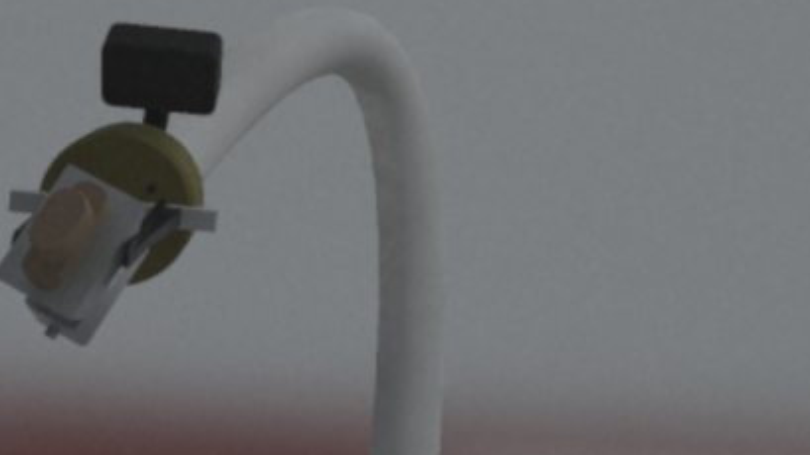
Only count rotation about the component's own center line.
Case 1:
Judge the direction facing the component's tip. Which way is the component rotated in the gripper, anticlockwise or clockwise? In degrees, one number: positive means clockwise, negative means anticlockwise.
24

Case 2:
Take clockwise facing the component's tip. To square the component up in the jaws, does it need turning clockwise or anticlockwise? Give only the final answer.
anticlockwise

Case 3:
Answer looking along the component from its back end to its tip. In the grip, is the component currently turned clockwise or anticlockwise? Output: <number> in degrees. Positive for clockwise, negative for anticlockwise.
-24
